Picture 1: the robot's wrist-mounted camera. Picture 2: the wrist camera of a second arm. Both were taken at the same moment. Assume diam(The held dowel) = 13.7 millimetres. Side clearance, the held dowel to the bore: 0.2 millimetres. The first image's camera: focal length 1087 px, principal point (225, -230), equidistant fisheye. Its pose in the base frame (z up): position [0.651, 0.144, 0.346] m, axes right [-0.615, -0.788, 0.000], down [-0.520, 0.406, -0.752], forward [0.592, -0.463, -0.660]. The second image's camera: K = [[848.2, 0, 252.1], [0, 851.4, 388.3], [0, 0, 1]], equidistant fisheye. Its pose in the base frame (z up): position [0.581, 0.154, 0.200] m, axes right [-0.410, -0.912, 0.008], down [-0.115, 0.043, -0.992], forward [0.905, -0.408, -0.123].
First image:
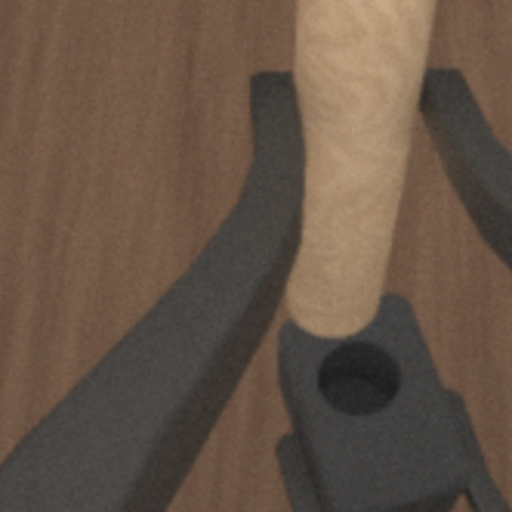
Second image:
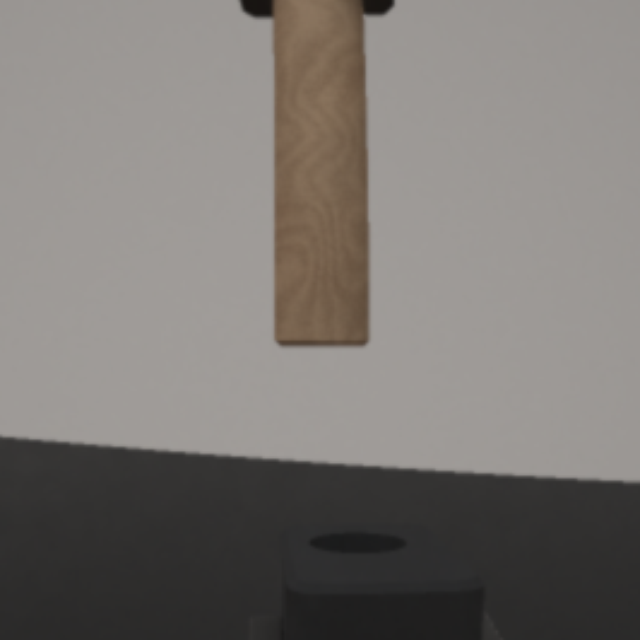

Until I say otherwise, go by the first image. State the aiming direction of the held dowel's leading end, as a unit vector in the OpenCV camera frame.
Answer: [0.03, 0.80, 0.60]
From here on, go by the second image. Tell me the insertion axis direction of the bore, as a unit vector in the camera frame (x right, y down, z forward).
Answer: [0.00, 1.00, 0.03]
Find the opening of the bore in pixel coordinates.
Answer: (357, 542)
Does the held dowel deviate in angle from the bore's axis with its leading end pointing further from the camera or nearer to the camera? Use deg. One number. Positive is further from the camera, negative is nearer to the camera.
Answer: 1
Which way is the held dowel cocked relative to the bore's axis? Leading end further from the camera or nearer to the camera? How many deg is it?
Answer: further, 1°
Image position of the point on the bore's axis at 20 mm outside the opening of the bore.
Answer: (359, 402)
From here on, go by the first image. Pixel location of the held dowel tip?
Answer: (332, 298)
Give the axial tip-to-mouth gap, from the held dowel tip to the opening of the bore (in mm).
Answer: 27.9 mm
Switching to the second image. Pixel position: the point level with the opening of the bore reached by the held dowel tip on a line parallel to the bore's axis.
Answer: (320, 538)
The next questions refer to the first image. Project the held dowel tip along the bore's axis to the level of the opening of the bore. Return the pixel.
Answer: (324, 368)
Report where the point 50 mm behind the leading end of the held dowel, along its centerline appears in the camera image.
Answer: (355, 107)
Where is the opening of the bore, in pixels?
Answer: (359, 378)
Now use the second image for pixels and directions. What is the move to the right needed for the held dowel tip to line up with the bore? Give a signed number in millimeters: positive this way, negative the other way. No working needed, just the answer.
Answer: 5.4
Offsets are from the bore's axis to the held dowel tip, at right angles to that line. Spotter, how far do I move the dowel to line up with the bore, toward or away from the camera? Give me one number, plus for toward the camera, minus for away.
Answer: +2.9 mm
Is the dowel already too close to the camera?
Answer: No
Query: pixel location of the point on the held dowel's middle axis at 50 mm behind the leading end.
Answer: (318, 17)
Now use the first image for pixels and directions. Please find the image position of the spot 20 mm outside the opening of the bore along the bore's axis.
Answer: (368, 330)
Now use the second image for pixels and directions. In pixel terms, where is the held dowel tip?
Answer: (322, 346)
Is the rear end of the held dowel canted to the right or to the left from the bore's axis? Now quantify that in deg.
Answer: 0°
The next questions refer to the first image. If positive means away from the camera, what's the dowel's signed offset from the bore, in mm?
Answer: +1.0 mm
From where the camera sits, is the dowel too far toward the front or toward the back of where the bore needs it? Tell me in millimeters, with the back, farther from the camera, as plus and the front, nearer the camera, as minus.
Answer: +1.0 mm
